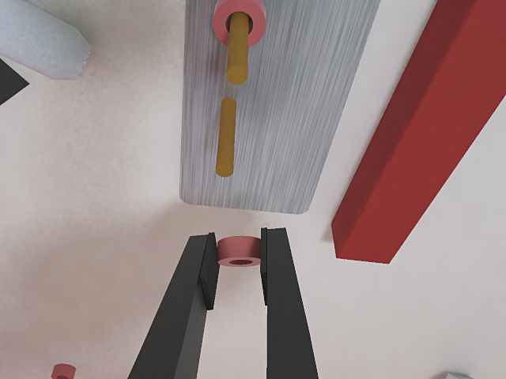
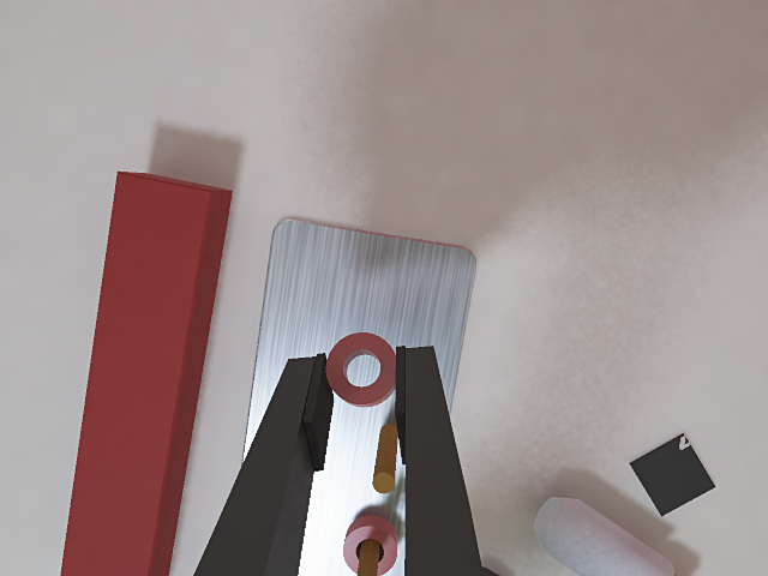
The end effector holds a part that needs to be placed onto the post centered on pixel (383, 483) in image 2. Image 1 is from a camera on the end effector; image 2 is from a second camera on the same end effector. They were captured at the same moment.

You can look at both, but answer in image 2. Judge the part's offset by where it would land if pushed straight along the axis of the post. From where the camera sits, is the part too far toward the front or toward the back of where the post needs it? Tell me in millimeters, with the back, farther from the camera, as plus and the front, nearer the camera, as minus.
-31.2 mm

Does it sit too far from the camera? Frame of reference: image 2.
No.

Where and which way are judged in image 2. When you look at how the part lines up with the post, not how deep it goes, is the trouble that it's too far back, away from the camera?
No

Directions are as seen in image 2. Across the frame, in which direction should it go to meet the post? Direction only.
right

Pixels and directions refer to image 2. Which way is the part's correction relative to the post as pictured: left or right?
Right

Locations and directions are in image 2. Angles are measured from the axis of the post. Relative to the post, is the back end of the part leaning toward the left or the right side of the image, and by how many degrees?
Toward the left side, 5 degrees

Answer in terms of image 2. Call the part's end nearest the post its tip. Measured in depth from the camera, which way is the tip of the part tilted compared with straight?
Away from the camera

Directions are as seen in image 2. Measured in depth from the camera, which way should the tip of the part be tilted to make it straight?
Toward the camera

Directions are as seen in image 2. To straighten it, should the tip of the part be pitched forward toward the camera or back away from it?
The tip should be pitched forward toward the camera.
